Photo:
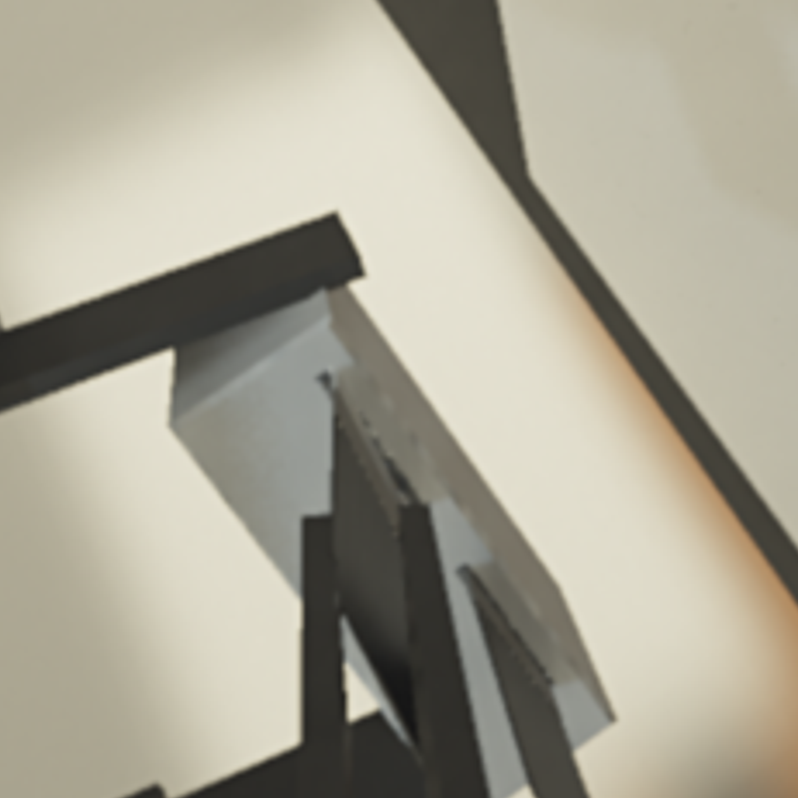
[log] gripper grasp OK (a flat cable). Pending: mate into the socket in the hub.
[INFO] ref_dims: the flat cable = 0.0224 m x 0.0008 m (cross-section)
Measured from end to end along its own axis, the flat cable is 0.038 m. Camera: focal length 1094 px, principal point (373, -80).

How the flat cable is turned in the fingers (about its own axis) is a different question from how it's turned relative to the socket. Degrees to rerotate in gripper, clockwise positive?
+21°
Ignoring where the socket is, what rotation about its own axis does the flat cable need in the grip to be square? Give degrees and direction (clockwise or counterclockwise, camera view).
21° clockwise
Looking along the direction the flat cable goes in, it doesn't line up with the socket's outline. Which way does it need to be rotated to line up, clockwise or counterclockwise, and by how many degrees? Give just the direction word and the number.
counterclockwise 8
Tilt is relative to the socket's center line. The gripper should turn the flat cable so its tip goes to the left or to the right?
So the tip goes to the left.
